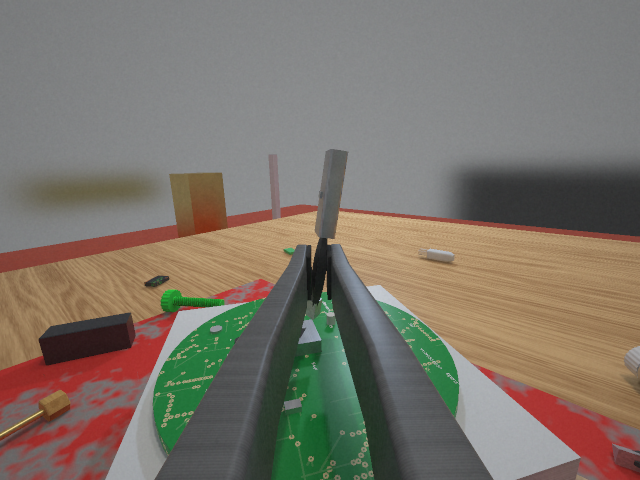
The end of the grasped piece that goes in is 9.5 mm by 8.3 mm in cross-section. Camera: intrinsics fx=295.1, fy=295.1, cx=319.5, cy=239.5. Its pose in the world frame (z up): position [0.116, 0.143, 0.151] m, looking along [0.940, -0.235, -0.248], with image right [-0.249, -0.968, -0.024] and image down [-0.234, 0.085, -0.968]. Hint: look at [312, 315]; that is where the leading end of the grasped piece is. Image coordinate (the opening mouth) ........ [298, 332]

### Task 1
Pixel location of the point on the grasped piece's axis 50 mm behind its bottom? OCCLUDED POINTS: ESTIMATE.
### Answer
[325, 225]
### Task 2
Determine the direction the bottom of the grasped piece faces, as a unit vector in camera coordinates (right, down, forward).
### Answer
[-0.14, 0.97, 0.20]
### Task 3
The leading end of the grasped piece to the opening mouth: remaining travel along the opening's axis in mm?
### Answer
12 mm
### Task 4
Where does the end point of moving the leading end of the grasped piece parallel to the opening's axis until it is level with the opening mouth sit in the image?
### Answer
[312, 335]
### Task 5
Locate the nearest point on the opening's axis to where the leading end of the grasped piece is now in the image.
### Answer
[297, 312]
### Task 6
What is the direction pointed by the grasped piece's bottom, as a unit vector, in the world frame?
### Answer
[-0.01, 0.17, -0.99]
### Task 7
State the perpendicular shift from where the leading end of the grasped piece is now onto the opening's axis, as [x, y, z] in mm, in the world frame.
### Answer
[5.5, 7.3, 0.0]
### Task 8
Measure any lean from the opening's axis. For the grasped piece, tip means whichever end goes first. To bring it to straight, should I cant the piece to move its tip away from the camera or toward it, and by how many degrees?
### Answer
Tip away from the camera, 2.1°
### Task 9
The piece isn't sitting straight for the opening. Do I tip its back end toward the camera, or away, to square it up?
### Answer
Toward
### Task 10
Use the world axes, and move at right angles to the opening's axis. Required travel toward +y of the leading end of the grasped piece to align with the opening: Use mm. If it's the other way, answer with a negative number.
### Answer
+7
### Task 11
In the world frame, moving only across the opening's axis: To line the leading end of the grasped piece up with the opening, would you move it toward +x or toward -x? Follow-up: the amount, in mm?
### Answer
+x, 5 mm
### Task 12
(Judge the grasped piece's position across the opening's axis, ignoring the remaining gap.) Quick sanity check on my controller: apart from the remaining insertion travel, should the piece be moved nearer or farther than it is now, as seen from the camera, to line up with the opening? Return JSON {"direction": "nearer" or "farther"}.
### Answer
{"direction": "farther"}
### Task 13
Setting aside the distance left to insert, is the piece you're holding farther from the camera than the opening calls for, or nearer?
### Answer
Nearer
